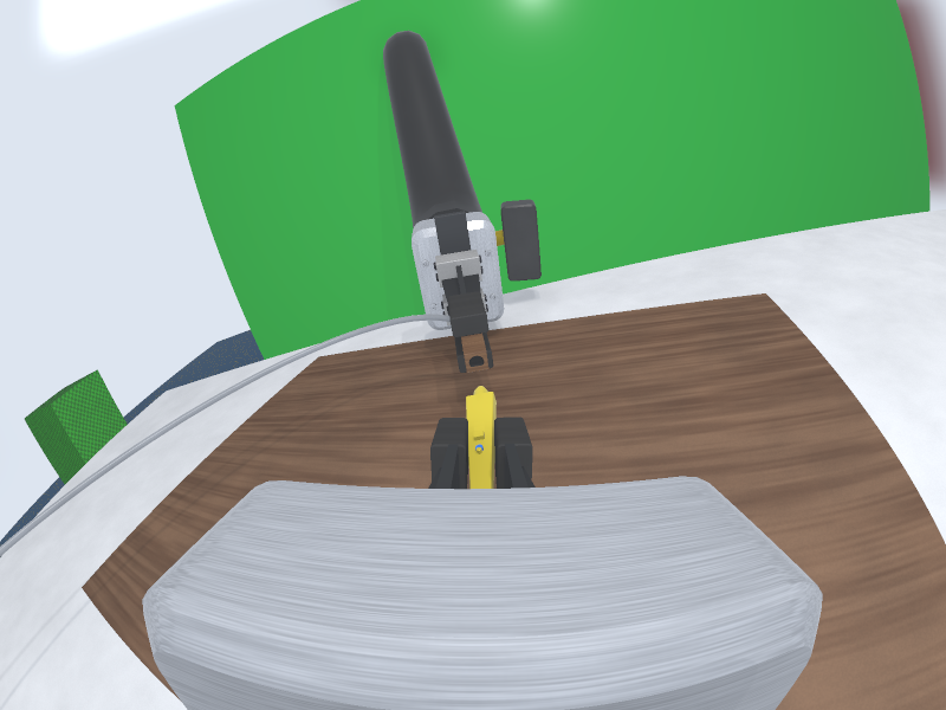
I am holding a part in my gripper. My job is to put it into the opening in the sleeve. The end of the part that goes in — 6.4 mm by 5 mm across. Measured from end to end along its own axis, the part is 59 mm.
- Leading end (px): [480, 388]
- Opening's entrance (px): [476, 362]
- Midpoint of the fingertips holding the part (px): [481, 440]
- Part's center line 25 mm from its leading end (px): [481, 426]
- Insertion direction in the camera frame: [-0.10, -0.53, 0.84]
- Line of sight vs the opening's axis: 34°
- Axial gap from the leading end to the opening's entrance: 18.7 mm
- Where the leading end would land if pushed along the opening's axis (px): [476, 365]
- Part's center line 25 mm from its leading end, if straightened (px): [488, 425]
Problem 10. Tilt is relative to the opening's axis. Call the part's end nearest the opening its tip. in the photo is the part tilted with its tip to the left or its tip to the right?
right
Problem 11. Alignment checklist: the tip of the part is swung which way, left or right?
right
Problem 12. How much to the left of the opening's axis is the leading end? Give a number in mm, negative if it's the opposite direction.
0.3
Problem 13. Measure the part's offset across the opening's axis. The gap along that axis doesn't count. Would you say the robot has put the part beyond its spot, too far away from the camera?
Yes
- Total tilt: 6°
